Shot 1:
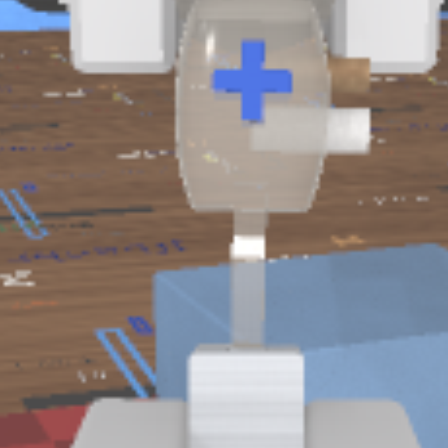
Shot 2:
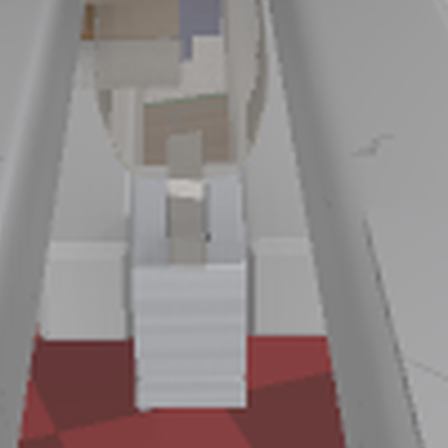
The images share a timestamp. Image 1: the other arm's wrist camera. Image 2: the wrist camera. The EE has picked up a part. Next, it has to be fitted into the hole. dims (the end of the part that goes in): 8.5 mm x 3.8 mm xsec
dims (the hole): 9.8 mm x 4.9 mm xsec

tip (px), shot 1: (247, 344)
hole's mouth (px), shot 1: (247, 349)
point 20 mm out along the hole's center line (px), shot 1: (248, 177)
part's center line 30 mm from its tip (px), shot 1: (252, 94)
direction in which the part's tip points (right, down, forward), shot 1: [-0.02, 0.99, 0.12]
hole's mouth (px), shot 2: (187, 212)
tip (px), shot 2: (188, 245)
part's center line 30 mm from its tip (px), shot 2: (179, 29)
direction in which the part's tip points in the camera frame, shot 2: [0.03, 0.86, 0.51]
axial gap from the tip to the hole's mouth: 0 mm
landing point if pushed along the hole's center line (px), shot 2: (188, 246)
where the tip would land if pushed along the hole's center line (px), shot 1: (247, 346)

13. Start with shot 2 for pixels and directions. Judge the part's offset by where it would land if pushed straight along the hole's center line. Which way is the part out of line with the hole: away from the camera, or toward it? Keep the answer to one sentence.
It is out of line toward the camera.

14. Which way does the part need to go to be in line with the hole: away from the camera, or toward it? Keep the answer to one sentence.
It needs to go away from the camera.

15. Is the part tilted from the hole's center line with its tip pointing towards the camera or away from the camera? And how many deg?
0°

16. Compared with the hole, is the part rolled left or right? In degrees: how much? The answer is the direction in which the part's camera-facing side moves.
0°
